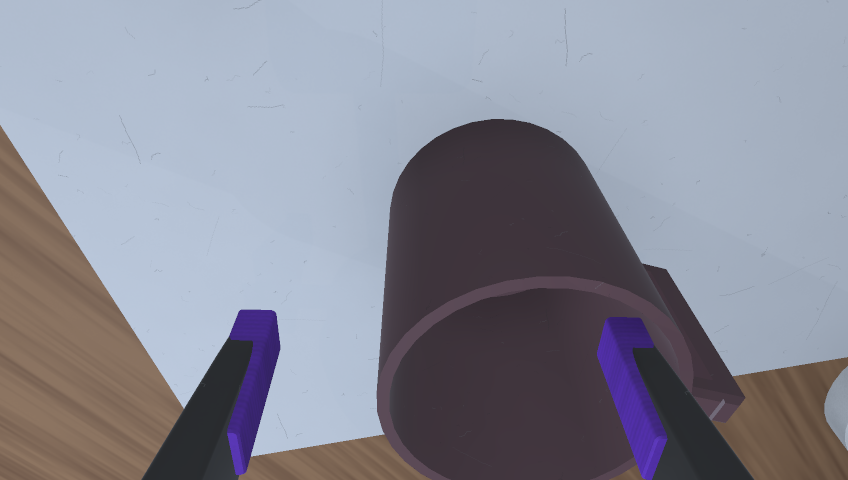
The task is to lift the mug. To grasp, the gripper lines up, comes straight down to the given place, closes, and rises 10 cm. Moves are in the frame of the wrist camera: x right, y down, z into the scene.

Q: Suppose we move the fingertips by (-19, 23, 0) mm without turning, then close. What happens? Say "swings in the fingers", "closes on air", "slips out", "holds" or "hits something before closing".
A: closes on air

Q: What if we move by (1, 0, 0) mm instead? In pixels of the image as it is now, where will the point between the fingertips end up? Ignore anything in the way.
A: (443, 333)

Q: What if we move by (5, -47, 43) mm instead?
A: (452, 177)

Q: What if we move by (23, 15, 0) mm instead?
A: (525, 389)

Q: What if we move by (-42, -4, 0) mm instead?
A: (287, 319)

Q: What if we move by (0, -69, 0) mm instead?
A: (441, 76)

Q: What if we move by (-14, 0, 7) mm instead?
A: (390, 329)

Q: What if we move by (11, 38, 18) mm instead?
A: (475, 450)
